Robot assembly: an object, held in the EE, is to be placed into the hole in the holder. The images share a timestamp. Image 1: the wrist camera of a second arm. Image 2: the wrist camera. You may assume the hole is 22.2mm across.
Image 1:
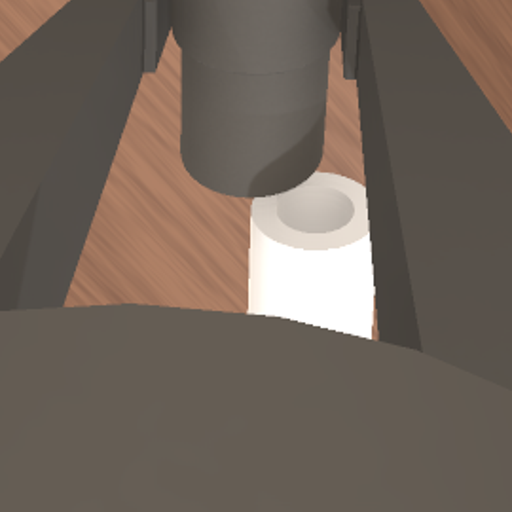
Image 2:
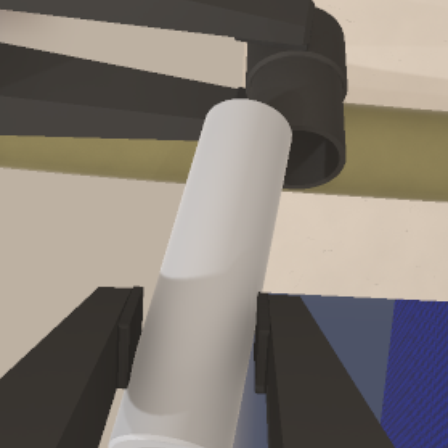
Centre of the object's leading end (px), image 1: [315, 208]
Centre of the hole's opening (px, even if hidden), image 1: [252, 146]
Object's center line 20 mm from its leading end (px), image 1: [310, 311]
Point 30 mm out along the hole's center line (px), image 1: [248, 275]
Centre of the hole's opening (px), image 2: [296, 159]
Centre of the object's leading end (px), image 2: [248, 131]
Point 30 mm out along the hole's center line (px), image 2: [297, 257]
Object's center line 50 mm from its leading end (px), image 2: [204, 309]
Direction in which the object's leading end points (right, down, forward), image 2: [0.13, -0.76, 0.63]
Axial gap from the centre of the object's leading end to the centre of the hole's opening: 1.7 mm
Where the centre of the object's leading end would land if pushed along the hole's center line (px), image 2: [248, 126]
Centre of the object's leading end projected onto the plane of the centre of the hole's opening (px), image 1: [315, 200]

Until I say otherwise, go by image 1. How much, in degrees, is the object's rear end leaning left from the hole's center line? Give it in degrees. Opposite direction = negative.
-1

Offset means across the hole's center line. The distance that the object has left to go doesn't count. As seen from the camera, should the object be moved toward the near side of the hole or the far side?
far

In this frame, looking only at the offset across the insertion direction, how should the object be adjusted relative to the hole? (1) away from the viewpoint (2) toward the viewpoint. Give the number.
1

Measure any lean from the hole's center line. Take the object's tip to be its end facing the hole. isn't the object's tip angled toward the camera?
no

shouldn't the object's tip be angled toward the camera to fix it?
yes

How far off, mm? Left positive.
-11.5 mm

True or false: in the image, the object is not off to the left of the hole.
True
